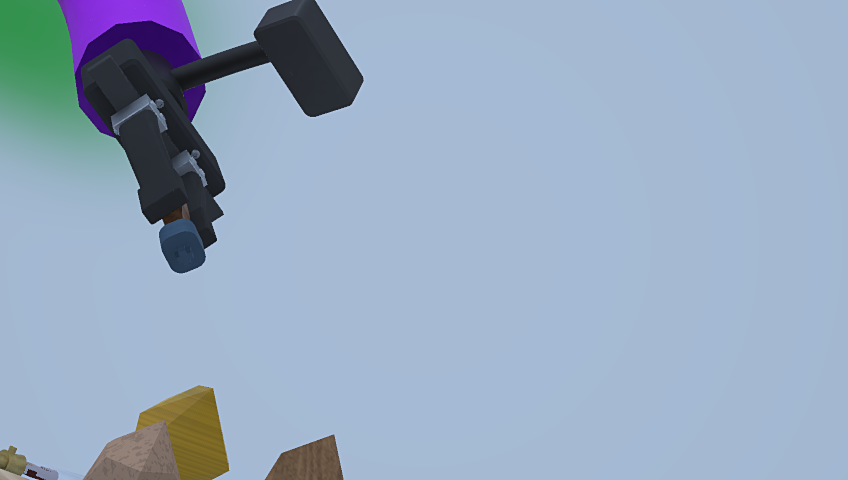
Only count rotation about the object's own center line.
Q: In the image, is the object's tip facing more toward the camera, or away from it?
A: Toward
